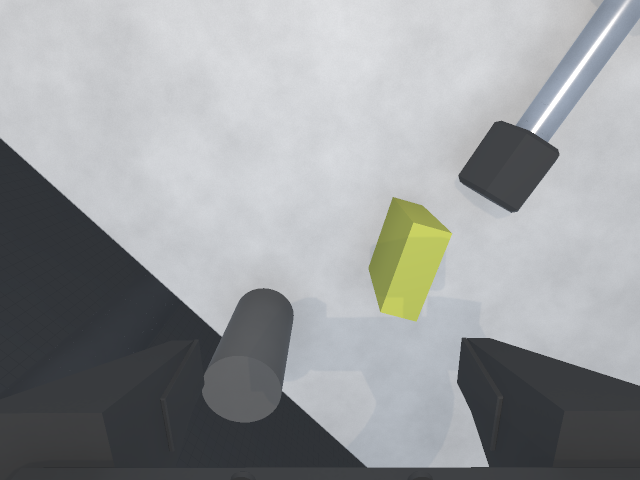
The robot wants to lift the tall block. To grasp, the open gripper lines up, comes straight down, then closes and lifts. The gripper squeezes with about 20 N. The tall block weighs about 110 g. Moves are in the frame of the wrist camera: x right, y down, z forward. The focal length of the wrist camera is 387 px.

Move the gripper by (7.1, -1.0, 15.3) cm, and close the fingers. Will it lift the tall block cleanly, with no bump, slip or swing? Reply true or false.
true

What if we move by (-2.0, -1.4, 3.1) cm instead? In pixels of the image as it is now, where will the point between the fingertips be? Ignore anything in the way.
(281, 305)

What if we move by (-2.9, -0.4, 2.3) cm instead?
(255, 331)
